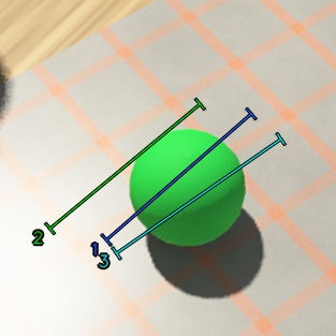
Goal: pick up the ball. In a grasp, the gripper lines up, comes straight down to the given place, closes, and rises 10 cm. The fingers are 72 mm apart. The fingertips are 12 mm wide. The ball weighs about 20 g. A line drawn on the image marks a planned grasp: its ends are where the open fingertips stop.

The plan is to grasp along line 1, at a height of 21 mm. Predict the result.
It's held firmly, and lifts cleanly.
